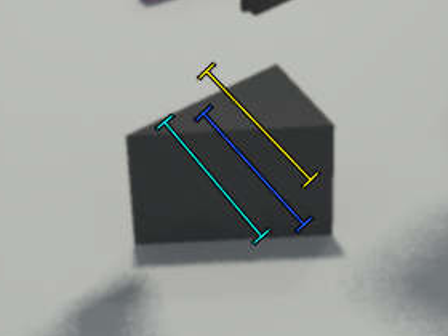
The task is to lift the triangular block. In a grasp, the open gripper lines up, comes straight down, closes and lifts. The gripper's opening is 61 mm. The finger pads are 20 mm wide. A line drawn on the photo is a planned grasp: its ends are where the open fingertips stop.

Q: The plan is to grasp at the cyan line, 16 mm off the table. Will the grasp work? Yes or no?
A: Yes
